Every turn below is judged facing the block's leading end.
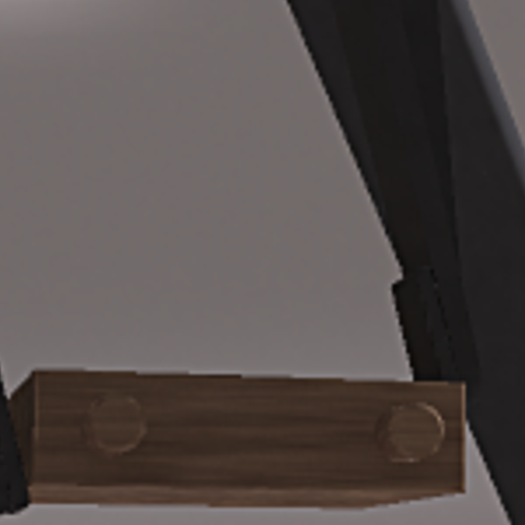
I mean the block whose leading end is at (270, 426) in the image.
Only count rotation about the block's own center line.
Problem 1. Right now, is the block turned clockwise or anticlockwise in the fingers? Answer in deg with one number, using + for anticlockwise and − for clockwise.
-14
